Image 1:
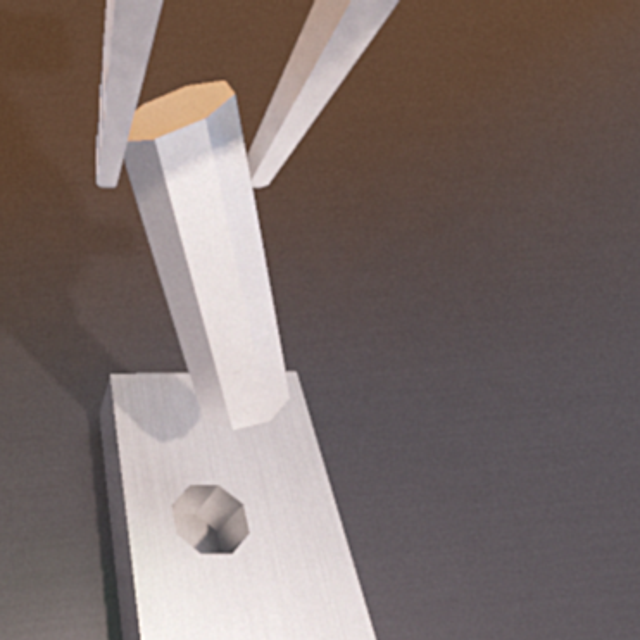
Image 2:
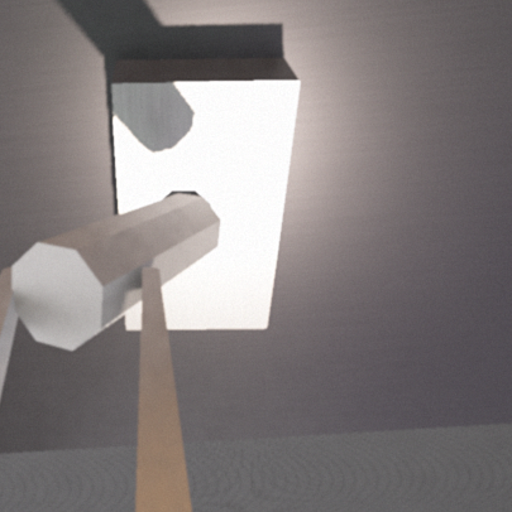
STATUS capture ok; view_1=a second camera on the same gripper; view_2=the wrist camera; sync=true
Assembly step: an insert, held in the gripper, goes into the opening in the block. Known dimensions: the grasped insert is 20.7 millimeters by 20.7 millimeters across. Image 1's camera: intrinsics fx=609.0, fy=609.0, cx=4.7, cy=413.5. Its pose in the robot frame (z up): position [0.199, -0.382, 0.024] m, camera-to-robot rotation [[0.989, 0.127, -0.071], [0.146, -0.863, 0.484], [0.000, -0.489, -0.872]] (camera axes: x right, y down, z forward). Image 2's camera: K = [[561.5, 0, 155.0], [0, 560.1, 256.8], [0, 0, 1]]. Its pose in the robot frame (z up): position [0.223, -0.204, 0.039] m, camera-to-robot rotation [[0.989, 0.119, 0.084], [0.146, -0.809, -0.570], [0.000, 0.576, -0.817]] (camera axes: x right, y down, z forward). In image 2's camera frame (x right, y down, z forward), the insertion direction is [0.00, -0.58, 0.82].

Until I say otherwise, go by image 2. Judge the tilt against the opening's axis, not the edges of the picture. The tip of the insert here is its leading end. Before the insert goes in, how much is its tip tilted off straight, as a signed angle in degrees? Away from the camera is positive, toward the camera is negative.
+23°
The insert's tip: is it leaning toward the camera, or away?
away
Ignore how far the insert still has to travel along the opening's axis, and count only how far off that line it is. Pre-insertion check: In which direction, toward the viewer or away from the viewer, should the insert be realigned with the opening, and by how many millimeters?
Away from the viewer, 18.4 mm
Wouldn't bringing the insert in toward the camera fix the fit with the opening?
No
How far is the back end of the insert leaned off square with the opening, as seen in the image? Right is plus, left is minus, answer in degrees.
-22°
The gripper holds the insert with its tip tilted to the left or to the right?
The tip is tilted to the right.
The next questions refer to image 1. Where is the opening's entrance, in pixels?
x=210, y=518
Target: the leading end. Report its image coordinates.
x=241, y=397
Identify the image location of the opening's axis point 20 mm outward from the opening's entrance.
x=232, y=493
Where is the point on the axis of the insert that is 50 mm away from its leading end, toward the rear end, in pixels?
x=199, y=225
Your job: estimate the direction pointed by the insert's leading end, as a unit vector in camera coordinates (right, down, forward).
[0.40, 0.70, 0.59]
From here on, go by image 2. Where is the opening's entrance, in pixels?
x=183, y=214
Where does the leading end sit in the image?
x=188, y=228
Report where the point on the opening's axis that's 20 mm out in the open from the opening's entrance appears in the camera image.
x=185, y=243
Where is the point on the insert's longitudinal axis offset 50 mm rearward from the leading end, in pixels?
x=112, y=267
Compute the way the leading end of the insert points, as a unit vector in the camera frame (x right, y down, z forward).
[0.40, -0.23, 0.89]
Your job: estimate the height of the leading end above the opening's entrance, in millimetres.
39.1 mm
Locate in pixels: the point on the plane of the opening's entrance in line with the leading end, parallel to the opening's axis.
x=183, y=171
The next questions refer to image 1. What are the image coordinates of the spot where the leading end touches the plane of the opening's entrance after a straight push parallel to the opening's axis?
x=199, y=462
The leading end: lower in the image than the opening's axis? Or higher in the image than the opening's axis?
Higher
